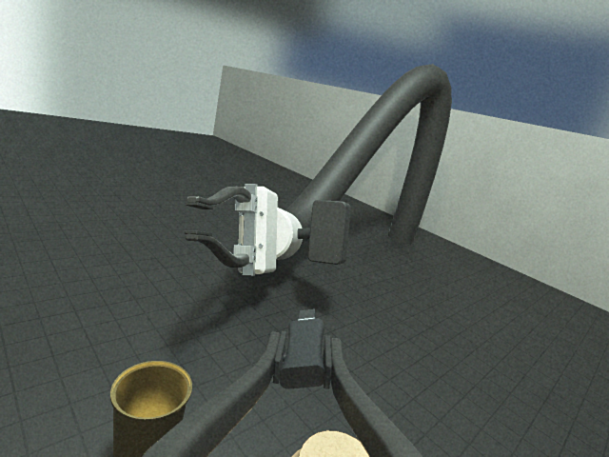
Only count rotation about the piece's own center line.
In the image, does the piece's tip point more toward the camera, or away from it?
away
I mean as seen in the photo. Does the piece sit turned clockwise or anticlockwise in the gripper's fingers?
anticlockwise
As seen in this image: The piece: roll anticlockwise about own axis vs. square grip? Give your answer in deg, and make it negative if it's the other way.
12
